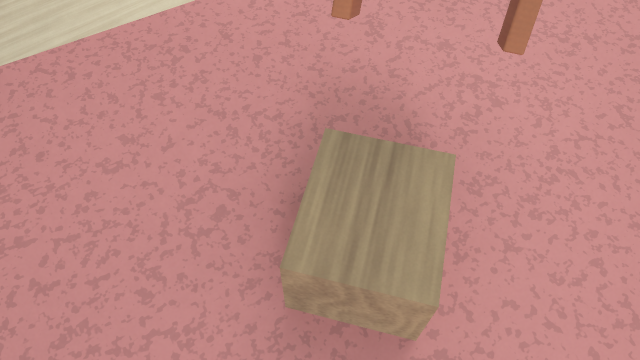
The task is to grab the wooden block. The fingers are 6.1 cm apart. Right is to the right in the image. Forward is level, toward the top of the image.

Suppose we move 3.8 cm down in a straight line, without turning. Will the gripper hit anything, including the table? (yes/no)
no
